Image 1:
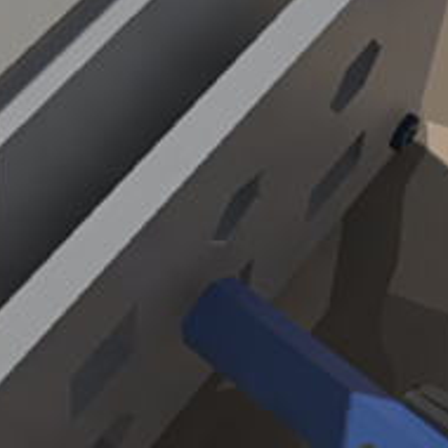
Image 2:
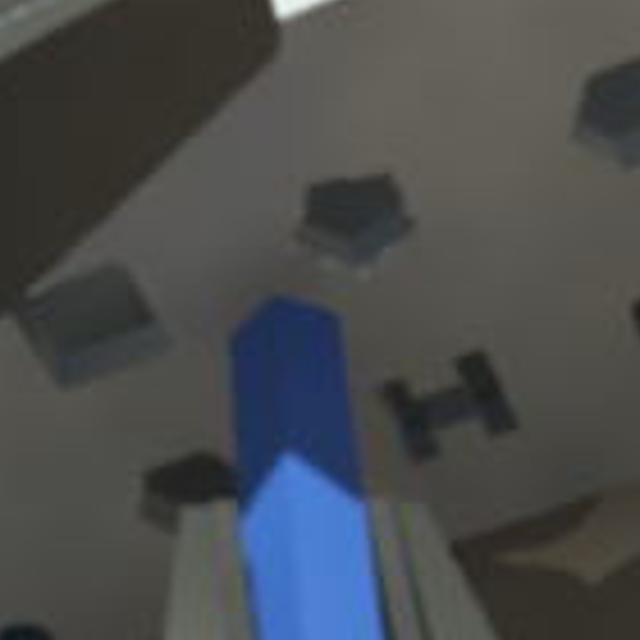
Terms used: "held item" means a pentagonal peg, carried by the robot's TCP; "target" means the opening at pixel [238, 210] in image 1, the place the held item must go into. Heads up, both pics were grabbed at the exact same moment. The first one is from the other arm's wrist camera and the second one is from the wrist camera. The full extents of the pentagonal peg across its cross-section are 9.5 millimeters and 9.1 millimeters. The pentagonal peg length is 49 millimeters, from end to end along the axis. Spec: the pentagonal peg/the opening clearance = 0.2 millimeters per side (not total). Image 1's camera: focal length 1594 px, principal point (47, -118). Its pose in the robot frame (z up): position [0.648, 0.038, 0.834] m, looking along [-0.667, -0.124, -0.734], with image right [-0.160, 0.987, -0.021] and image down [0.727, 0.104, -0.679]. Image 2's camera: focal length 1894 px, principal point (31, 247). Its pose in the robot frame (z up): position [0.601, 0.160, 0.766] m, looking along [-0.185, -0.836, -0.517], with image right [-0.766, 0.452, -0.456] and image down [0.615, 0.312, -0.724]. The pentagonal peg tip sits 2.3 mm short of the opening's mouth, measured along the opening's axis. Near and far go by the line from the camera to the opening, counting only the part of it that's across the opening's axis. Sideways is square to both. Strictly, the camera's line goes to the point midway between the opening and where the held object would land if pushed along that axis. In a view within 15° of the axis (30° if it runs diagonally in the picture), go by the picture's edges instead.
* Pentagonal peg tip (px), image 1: (204, 307)
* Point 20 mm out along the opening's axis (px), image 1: (388, 314)
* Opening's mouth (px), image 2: (353, 223)
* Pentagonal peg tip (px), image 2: (288, 338)
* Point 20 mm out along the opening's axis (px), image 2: (387, 379)
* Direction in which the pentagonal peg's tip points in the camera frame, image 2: [0.05, -0.60, 0.80]
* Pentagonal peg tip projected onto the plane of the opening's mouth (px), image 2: (285, 321)
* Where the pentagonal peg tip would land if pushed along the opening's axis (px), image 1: (187, 295)
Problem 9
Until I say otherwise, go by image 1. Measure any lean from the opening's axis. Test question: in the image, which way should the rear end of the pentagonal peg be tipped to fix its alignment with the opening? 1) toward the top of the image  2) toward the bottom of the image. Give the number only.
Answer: 1
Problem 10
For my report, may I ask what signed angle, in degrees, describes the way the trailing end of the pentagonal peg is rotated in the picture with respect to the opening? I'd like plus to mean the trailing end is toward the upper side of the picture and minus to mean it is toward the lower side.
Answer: -2°
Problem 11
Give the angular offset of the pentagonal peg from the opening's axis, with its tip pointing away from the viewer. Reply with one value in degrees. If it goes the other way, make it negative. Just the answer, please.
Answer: 1
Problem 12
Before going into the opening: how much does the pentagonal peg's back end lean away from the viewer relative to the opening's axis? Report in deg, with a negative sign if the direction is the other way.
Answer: -1
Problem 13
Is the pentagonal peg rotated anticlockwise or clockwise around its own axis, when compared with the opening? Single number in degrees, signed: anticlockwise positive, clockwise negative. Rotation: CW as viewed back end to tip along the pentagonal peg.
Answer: -26
